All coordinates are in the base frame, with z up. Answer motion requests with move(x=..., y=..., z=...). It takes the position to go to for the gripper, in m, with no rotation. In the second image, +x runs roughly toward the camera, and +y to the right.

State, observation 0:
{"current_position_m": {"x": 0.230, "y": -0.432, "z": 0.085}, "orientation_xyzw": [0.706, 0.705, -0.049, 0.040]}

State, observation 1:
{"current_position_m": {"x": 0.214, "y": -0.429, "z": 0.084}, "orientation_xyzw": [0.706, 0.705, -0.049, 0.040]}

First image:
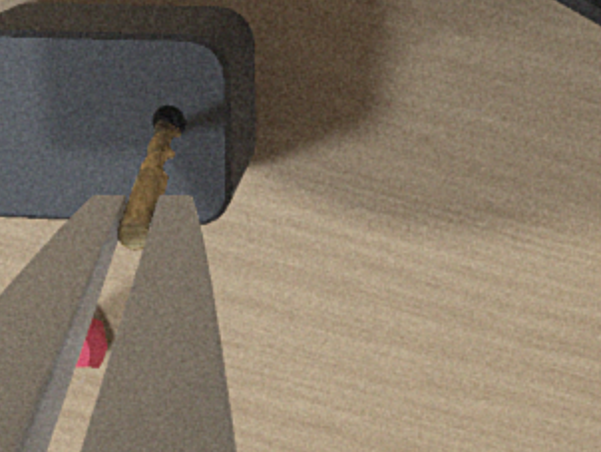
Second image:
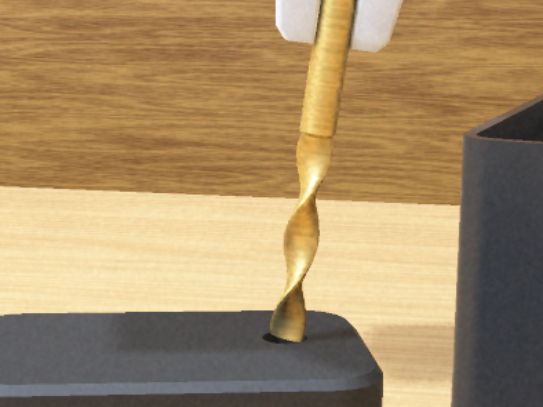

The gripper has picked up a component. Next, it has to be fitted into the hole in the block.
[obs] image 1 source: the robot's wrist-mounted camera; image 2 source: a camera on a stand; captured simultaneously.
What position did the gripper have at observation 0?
{"x": 0.230, "y": -0.432, "z": 0.085}
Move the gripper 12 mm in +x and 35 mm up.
move(x=0.226, y=-0.429, z=0.119)
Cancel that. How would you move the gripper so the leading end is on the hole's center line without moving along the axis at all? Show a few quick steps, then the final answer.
Now at {"x": 0.214, "y": -0.429, "z": 0.084}
Move by {"x": -0.001, "y": 0.000, "z": 0.000}
x: 0.214 - 0.001 = 0.213
y: -0.429 + 0.000 = -0.429
z: 0.084 + 0.000 = 0.084
=> move(x=0.213, y=-0.429, z=0.084)
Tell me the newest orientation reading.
[0.706, 0.705, -0.049, 0.040]
